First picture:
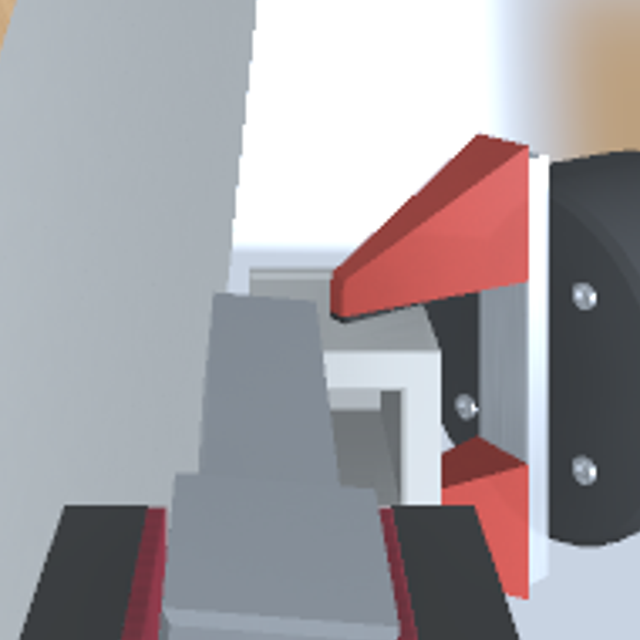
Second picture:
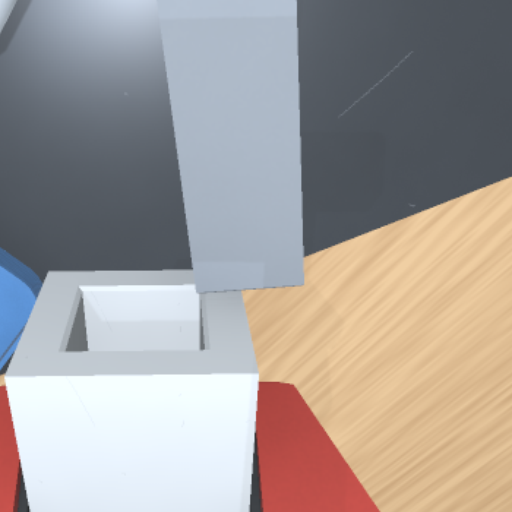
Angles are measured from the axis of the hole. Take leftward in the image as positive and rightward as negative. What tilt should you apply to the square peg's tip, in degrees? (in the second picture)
7°
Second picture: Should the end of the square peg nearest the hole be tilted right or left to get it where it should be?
left
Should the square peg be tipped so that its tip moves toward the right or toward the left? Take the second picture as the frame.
Its tip should move toward the left.
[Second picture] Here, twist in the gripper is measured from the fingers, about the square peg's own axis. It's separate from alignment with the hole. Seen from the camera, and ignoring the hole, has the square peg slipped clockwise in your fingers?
Yes
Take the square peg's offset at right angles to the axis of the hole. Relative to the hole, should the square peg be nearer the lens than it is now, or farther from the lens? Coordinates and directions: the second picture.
Nearer
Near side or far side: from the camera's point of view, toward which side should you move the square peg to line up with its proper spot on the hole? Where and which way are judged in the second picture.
Near side
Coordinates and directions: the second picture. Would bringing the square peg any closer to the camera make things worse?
No
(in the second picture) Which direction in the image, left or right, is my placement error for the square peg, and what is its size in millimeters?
Right, 18.2 mm
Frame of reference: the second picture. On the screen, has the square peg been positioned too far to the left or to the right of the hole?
It has been positioned too far to the right.
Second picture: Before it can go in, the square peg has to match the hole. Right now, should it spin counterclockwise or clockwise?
counterclockwise
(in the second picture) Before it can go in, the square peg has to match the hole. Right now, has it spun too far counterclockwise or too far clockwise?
clockwise
